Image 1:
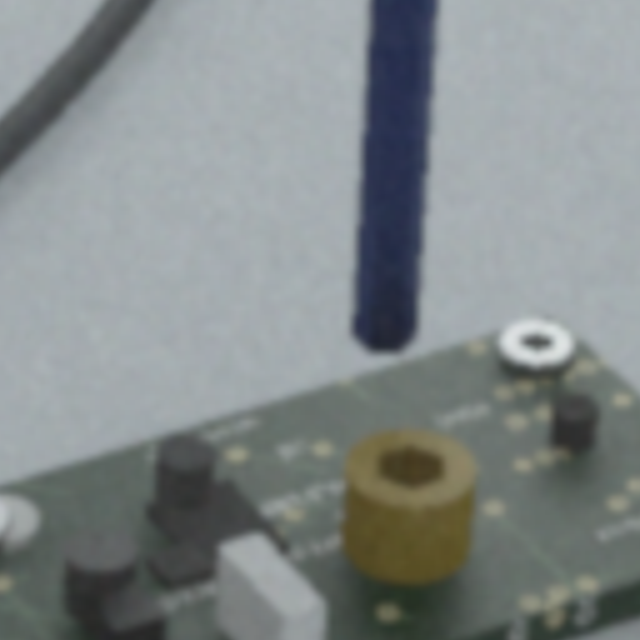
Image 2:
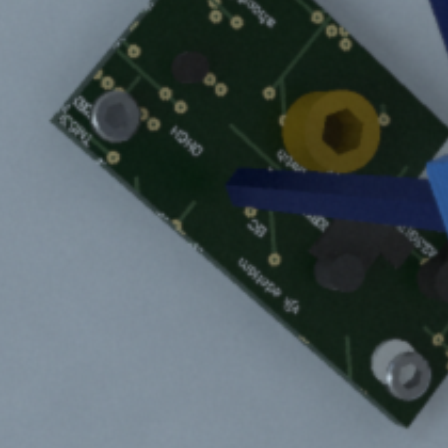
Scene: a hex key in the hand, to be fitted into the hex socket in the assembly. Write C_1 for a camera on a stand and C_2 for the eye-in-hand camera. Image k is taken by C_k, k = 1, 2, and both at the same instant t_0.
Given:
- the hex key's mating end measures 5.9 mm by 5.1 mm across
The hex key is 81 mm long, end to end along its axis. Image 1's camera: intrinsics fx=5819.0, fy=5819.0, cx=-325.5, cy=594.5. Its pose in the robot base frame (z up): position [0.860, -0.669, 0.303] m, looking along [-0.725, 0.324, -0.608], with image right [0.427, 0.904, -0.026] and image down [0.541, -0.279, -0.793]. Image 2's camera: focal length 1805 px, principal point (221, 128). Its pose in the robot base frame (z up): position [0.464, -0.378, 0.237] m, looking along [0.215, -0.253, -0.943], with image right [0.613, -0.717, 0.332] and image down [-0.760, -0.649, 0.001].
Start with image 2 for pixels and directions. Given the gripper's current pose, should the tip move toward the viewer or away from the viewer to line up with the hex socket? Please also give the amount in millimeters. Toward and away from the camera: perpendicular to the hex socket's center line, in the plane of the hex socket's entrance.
14.3 mm away

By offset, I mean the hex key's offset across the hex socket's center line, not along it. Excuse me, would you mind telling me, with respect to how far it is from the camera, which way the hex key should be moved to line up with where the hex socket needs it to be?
Farther from the camera

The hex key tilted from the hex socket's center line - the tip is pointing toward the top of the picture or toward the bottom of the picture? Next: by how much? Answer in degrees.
0°

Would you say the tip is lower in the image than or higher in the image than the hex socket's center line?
lower
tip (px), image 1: (384, 339)
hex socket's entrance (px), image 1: (410, 467)
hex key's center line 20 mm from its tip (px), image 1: (395, 144)
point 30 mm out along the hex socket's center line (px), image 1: (429, 168)
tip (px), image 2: (244, 187)
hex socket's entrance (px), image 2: (342, 131)
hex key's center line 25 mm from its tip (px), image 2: (317, 194)
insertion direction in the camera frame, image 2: [-0.33, 0.00, 0.94]
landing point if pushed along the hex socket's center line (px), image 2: (240, 187)
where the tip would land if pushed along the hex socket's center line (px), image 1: (383, 355)
